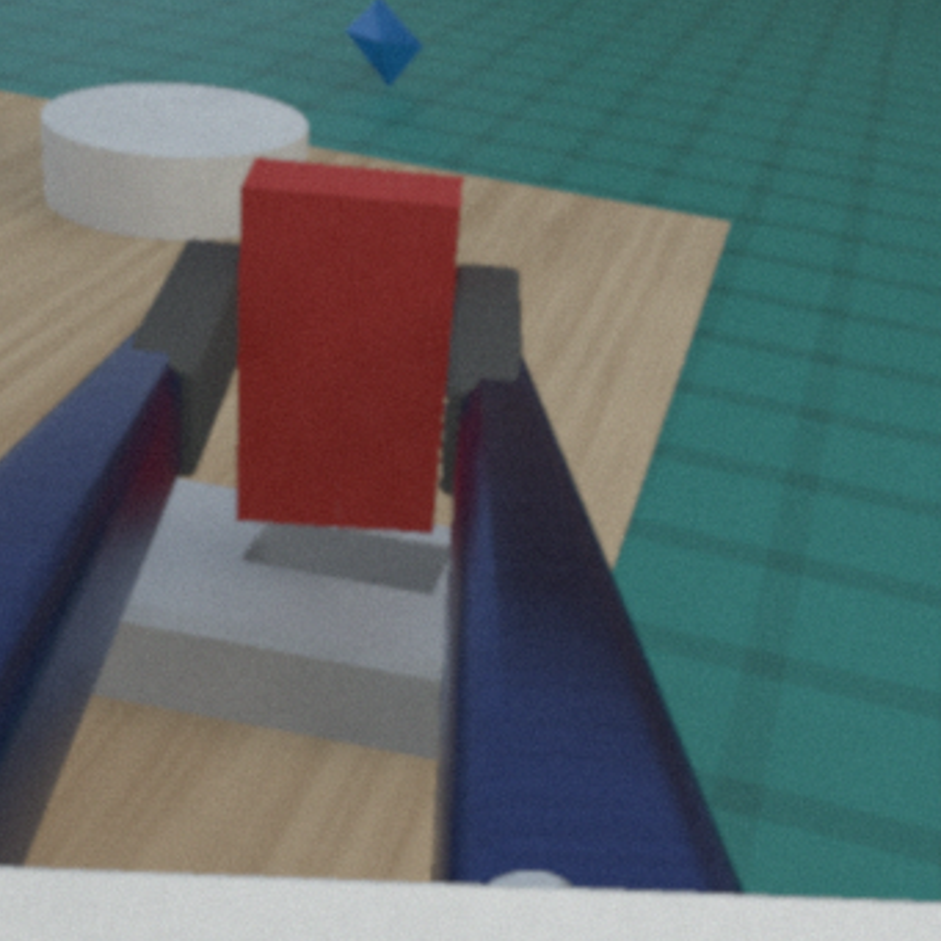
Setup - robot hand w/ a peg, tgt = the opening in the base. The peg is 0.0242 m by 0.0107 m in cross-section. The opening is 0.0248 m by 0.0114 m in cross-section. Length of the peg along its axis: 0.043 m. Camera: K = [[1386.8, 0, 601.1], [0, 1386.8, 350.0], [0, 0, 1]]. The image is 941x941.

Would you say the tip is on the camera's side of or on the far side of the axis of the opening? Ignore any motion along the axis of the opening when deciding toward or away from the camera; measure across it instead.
camera's side
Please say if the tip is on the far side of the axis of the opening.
no
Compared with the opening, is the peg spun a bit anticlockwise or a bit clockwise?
anticlockwise
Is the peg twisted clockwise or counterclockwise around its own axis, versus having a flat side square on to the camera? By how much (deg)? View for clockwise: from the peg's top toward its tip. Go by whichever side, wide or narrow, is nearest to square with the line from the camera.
clockwise, 4 degrees
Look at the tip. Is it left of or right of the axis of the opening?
left
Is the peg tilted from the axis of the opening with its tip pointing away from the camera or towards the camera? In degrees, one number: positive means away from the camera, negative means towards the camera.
0
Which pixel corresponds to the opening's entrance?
(349, 552)
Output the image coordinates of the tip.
(339, 504)
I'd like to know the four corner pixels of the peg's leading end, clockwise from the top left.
(249, 476), (436, 489), (433, 534), (235, 520)
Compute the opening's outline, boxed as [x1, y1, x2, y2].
[242, 514, 451, 593]
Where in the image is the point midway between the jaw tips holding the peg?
(352, 300)
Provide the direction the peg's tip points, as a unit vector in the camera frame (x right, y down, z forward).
[-0.12, 0.90, 0.42]
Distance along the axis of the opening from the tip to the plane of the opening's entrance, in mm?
8.9 mm
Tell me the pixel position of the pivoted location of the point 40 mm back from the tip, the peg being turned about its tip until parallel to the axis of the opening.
(355, 207)
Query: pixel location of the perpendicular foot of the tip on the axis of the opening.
(352, 494)
